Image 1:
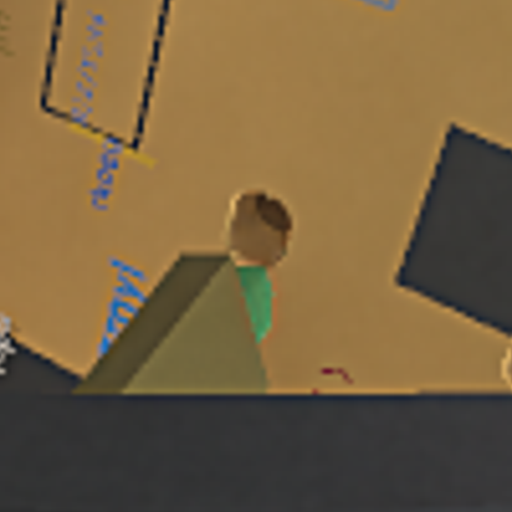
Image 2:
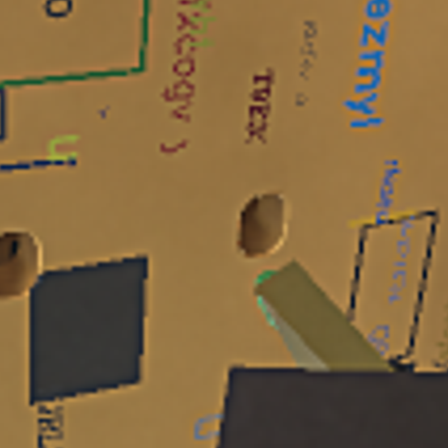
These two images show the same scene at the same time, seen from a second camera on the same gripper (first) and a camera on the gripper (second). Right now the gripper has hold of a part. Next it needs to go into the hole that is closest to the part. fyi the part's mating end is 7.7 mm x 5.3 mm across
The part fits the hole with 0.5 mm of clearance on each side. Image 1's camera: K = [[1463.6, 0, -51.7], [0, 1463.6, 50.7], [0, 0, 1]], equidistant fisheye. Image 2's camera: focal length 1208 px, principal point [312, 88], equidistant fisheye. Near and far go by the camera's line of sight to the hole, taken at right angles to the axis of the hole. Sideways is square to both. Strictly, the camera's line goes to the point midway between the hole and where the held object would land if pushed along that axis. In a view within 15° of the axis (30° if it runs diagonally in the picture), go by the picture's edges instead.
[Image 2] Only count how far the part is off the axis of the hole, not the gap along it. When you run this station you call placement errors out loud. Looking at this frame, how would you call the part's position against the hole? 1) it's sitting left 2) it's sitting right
1
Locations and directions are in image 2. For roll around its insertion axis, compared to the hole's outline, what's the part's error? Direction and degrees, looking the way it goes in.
Counterclockwise 29°
